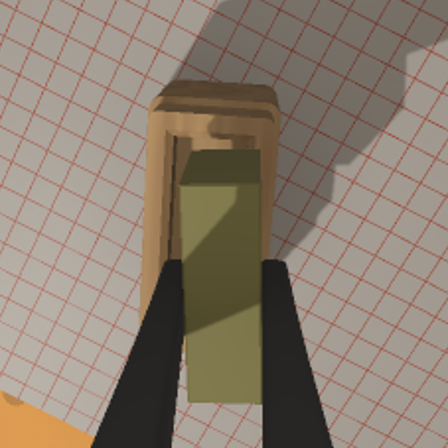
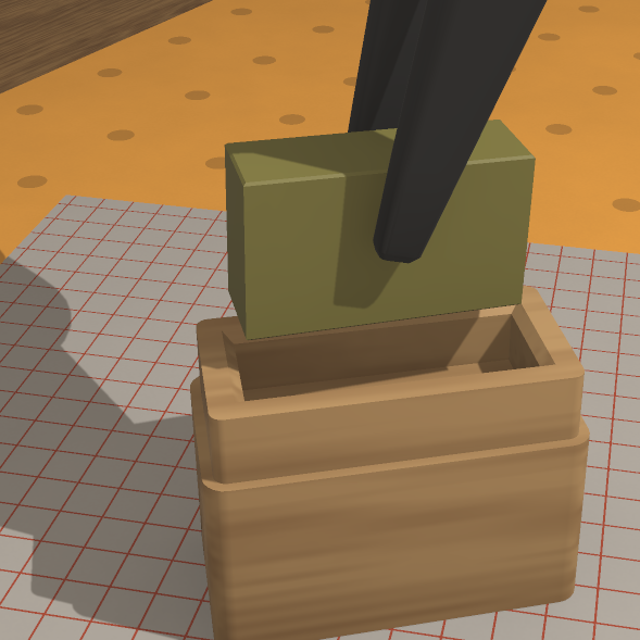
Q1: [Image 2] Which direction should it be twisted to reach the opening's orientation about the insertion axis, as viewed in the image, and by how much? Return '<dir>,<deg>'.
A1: clockwise,5
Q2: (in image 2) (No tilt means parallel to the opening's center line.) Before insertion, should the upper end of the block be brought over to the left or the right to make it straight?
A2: left
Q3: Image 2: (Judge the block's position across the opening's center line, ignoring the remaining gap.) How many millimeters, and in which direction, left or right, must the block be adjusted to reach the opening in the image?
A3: 2.0 mm, right
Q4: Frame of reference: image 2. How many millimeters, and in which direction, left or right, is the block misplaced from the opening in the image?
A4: 2.0 mm, left
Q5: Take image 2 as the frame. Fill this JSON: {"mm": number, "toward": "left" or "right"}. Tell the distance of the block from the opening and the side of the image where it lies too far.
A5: {"mm": 2.0, "toward": "left"}
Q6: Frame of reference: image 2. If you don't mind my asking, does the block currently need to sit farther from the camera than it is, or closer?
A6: closer
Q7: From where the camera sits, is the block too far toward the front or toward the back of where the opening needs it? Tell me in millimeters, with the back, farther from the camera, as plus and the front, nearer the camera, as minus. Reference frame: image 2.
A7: +6.5 mm
